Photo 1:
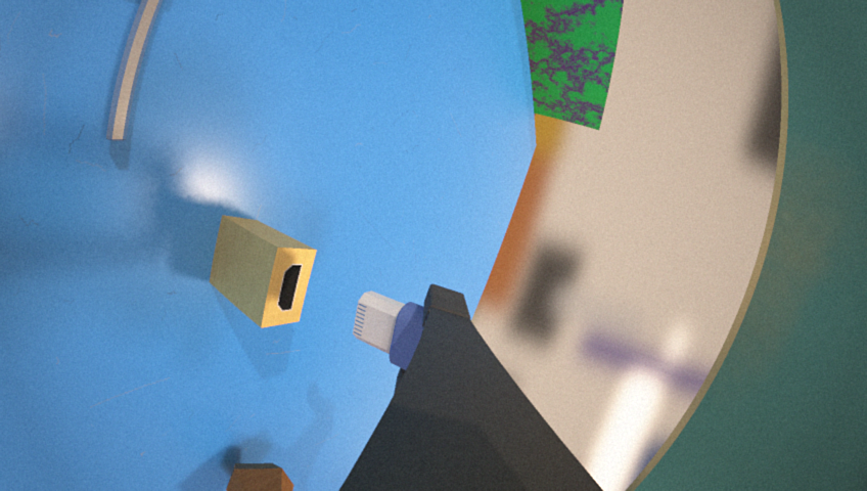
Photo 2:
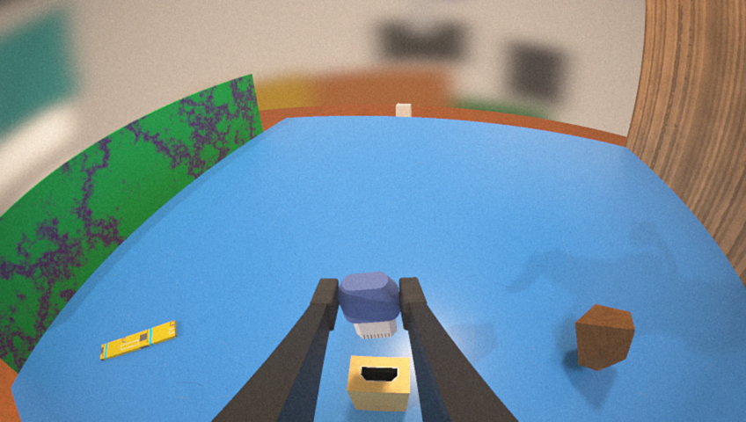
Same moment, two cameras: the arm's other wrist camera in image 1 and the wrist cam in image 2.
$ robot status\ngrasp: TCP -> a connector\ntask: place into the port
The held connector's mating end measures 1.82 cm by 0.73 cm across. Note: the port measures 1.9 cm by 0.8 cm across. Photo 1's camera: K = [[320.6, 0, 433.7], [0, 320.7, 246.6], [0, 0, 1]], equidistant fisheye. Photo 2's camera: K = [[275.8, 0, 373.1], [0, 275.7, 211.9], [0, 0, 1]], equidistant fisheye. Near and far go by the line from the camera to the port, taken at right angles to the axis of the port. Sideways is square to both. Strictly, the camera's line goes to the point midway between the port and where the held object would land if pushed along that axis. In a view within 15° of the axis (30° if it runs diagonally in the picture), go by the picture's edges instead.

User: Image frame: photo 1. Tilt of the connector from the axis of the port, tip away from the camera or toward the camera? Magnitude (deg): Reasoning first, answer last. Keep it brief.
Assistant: If it were straight, the connector would be seen about 61° from end-on
It's seen about 59° from end-on
Its tail end leans 61 - 59 = 2° toward the camera, so its tip points away from the camera
Answer: away, 2 degrees

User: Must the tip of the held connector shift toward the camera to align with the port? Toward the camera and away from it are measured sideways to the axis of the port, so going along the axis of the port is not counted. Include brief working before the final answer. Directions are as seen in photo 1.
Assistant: Photo 1: tip at x=361, y=315, port at x=288, y=287
Photo 2: tip at x=377, y=331, port at x=379, y=374
Let g be the gap along the axis, d the offset away from photo 1's camera, and s the offset downward in photo 1
s ≈ -4.7 mm
In photo 1 it looks 27.3 mm out along the axis: 0.74 g + 0.67 d + 0.02 s = 27.3
In photo 2 it looks 1.2 mm across the axis (right is positive): 0.55 d + 0.83 s = 1.2
Solving: g = 28.6 mm, d = 9.3 mm
Answer: yes

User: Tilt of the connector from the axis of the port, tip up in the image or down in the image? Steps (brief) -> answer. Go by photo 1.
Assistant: Tip at x=361, y=315
20 mm back along its center line: x=408, y=336
If it were straight, that would be at x=407, y=339
The difference has a component of 3.2 px up in the image
At about 2.94 px/mm, that's 3.2 / 2.94 = 1.1 mm
Its tail end leans asin(1.1 / 20) = 3° that way, so its tip points down in the image
Answer: down
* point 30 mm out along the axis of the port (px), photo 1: x=346, y=322
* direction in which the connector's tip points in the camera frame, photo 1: [-0.89, -0.25, 0.39]
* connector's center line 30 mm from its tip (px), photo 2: x=367, y=293
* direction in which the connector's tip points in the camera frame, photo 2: [0.13, 0.80, 0.59]
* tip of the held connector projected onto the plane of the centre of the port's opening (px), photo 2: x=379, y=356
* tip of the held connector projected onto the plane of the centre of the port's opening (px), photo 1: x=307, y=285
